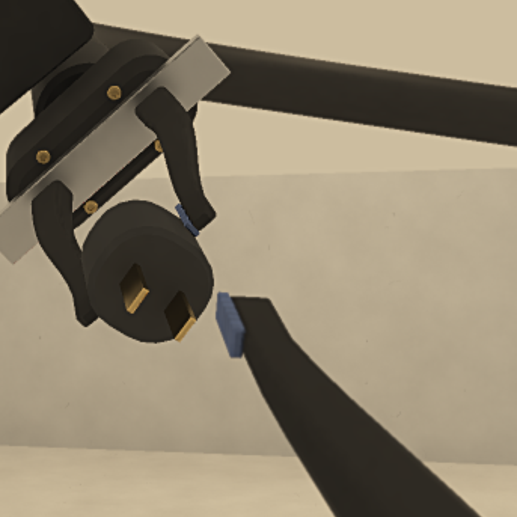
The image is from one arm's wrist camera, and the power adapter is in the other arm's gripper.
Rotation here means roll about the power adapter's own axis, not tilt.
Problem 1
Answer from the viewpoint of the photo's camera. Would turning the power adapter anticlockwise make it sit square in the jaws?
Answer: no
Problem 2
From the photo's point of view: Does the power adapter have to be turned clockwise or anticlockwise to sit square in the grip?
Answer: clockwise
